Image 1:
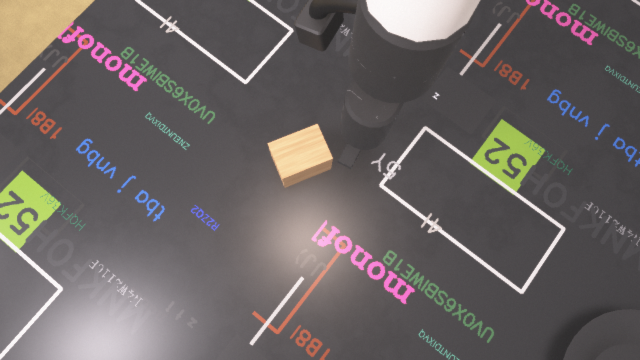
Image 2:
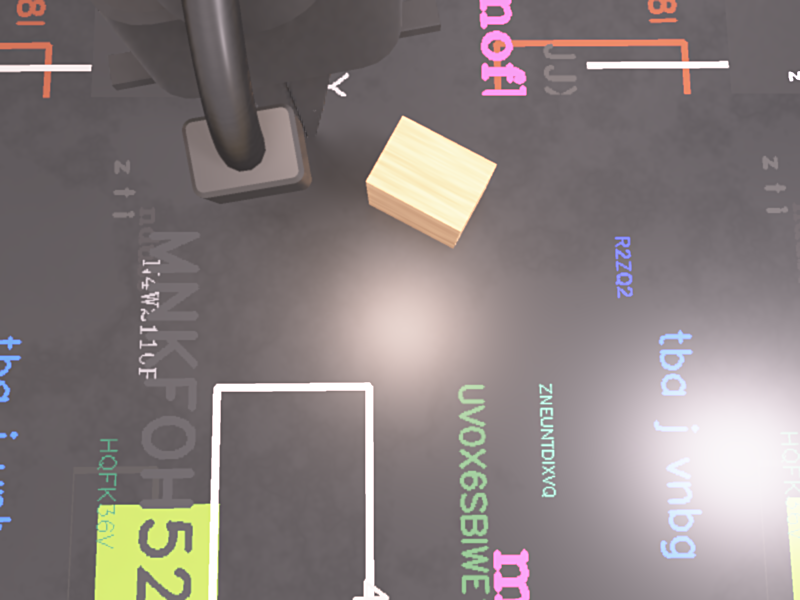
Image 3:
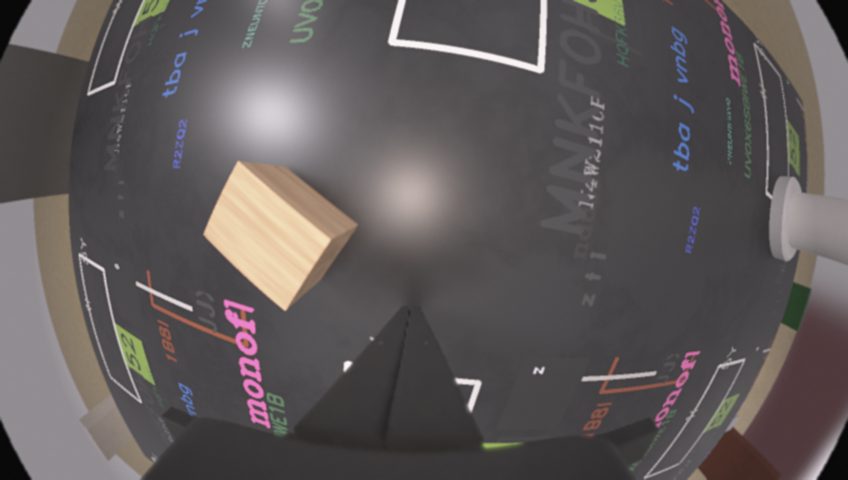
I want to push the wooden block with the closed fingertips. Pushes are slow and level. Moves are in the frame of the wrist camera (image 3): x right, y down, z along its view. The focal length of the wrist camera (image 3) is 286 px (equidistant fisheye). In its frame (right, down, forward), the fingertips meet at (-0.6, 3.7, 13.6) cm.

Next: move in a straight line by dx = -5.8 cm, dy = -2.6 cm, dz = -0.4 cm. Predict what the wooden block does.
It slides, and turns clockwise by about 35° (seen from above).

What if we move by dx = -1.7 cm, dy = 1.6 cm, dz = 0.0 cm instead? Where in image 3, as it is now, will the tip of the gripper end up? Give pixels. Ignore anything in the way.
(377, 345)

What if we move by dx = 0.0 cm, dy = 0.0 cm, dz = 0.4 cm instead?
(411, 313)

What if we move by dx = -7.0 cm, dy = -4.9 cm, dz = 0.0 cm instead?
(277, 216)
